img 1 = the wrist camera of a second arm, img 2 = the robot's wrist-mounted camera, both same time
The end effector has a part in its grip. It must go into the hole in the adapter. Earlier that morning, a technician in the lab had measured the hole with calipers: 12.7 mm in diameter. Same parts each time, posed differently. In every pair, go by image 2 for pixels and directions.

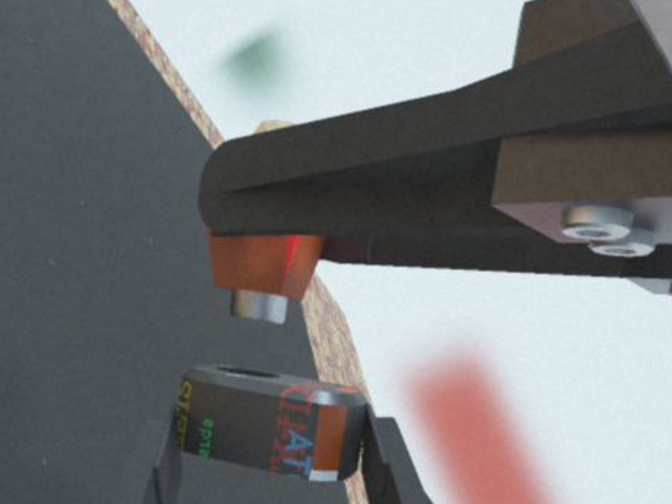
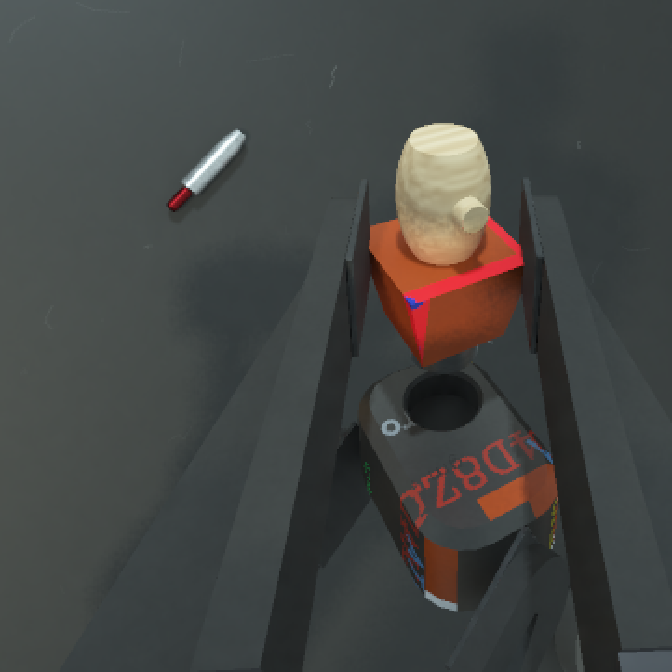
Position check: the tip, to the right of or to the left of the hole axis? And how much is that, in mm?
0.0 mm
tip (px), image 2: (443, 349)
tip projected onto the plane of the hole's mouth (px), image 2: (443, 398)

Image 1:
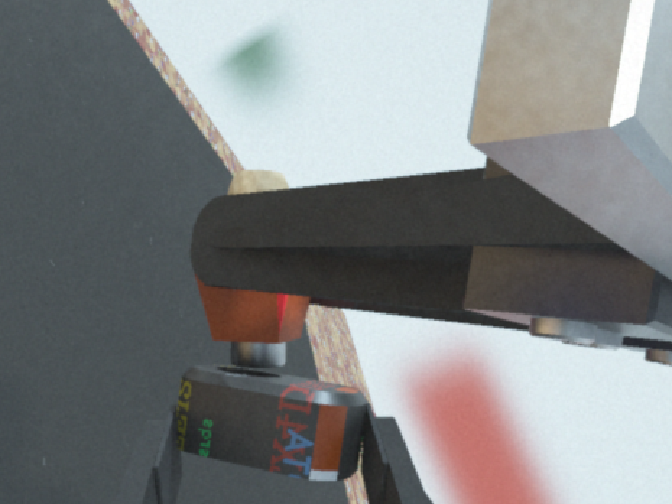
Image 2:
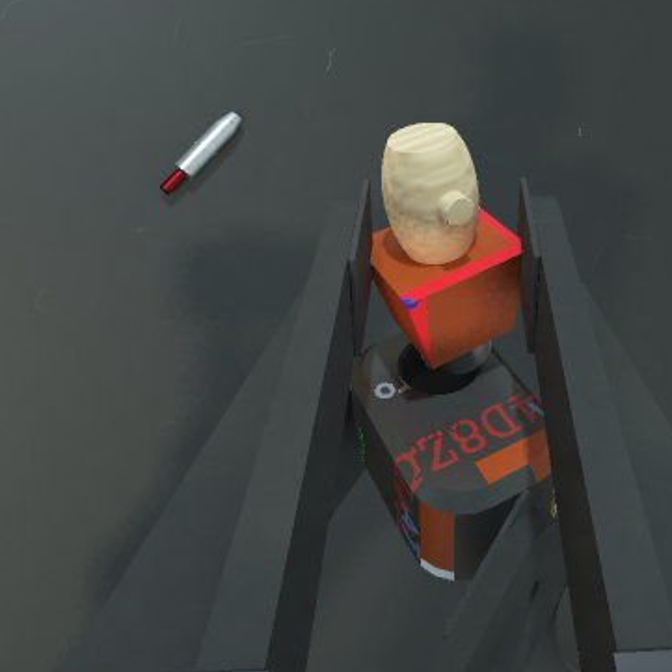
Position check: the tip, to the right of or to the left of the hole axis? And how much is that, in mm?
right, 2.8 mm
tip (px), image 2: (457, 351)
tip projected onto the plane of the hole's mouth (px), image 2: (457, 359)

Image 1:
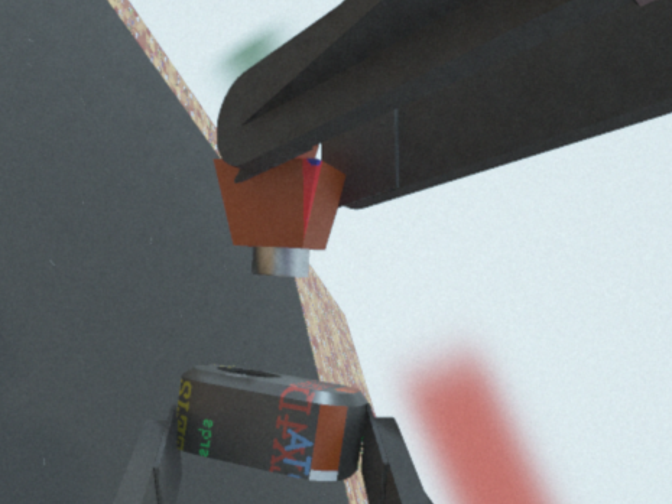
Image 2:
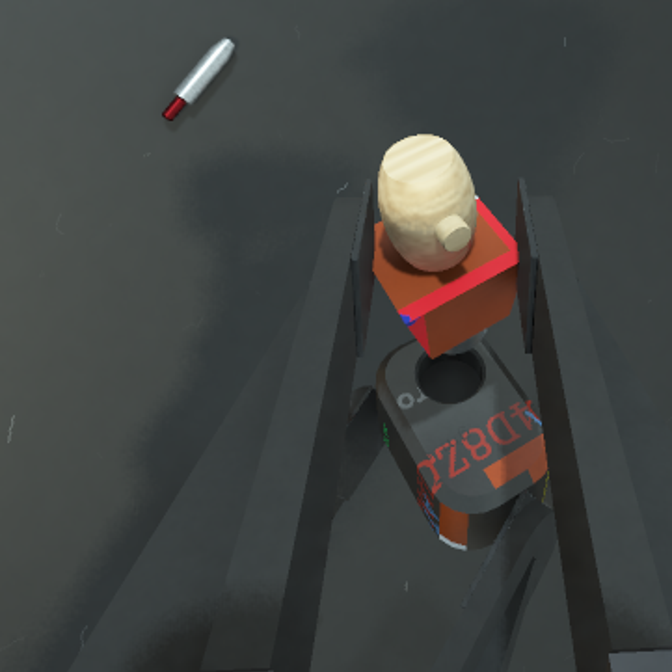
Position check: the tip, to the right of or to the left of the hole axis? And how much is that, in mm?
right, 0.7 mm
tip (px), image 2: (455, 326)
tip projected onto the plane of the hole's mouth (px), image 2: (453, 394)

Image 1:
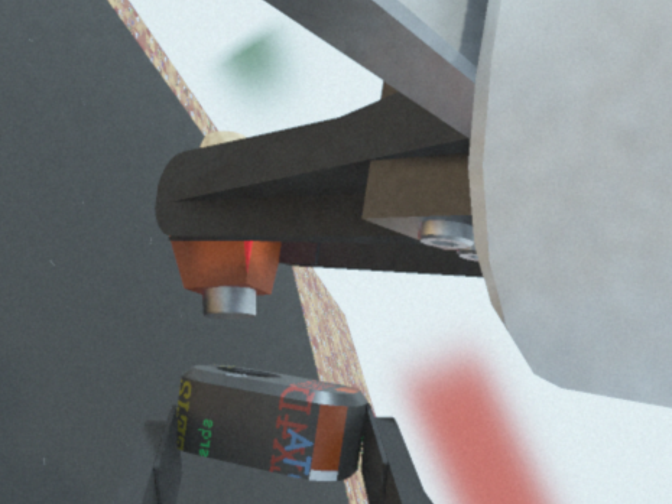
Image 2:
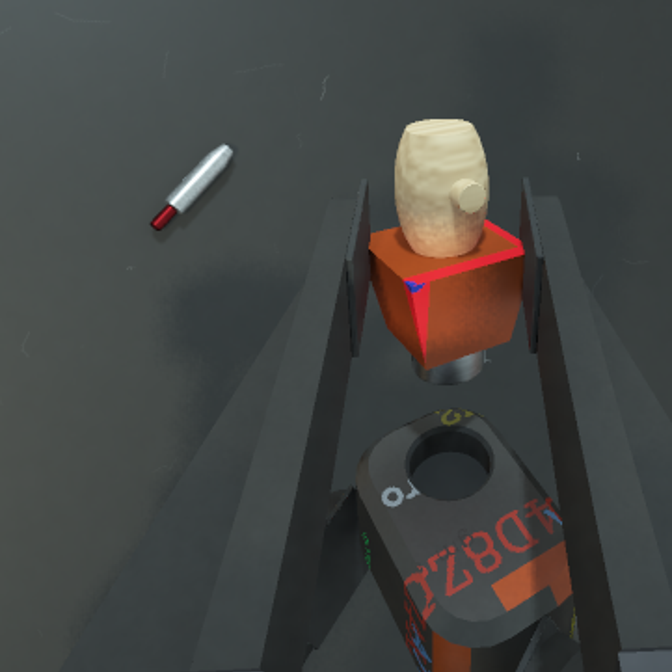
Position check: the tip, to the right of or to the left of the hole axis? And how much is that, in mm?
left, 0.3 mm
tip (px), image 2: (448, 364)
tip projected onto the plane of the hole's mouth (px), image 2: (448, 415)

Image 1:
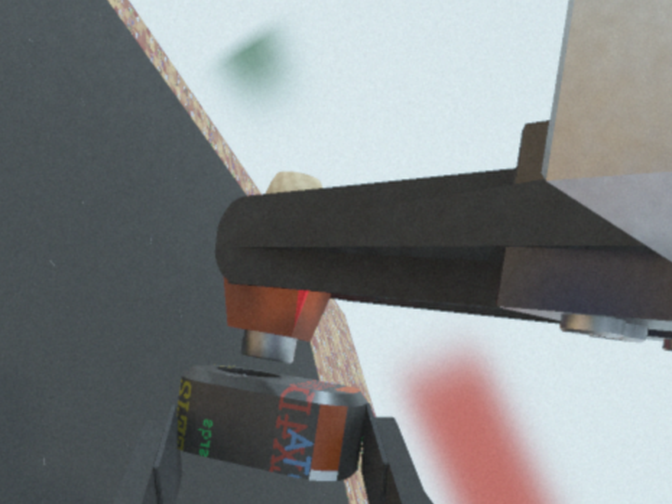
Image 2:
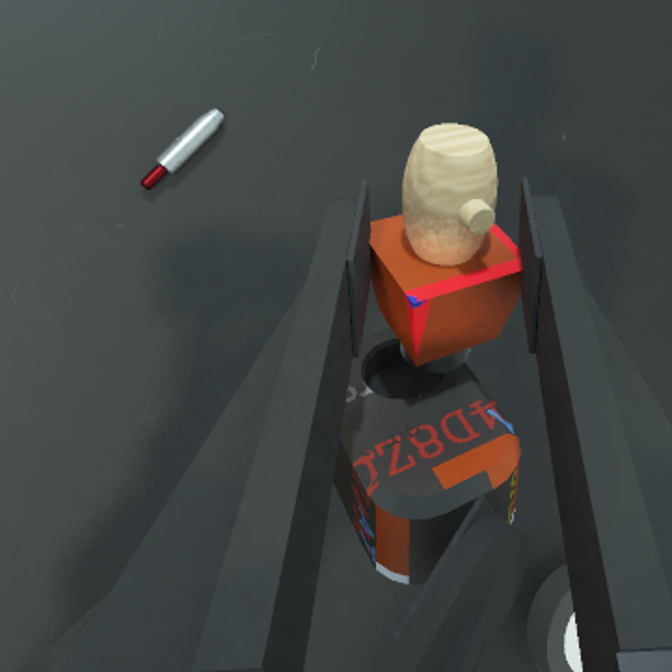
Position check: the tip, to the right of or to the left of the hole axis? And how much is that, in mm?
right, 5.2 mm
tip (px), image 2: (434, 348)
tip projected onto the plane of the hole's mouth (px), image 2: (434, 362)
